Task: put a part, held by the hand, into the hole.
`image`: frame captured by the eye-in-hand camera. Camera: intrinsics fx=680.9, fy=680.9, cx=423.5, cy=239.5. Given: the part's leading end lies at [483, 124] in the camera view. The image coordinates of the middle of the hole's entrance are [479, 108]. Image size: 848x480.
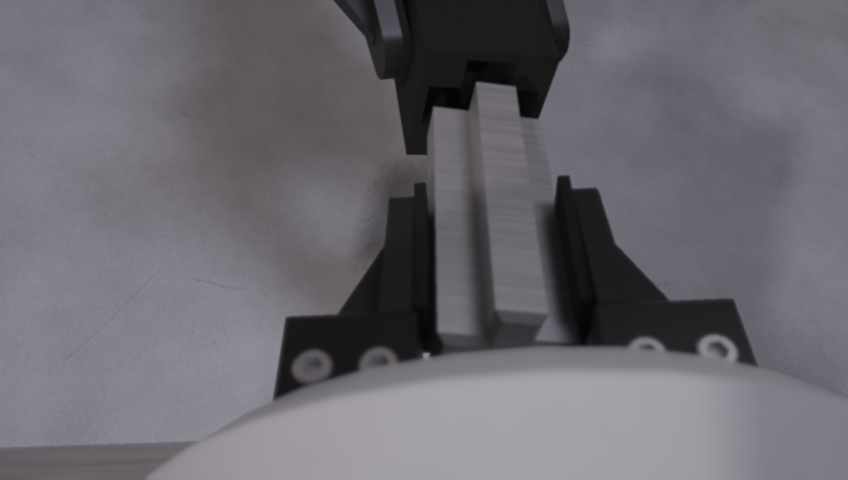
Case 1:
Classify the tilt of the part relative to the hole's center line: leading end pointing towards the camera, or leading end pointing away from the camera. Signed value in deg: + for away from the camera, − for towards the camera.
+3

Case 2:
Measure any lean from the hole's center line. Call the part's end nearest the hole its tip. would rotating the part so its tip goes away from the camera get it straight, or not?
no

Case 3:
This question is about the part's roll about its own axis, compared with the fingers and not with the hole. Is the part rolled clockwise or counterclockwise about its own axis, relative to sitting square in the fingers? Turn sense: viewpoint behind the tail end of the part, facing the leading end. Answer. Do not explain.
clockwise

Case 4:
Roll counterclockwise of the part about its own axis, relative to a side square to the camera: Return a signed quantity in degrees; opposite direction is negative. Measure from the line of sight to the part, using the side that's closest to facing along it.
-16

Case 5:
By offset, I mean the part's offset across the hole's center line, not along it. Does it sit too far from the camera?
No.

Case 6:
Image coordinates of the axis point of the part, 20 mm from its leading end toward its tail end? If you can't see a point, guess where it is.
[490, 201]

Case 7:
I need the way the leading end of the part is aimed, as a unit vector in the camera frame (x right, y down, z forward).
[0.00, -0.76, 0.65]

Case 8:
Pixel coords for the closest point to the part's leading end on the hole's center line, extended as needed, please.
[489, 144]

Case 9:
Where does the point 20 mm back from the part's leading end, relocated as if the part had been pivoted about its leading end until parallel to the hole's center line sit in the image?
[504, 202]

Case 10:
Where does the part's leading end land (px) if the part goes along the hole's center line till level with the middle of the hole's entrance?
[473, 88]
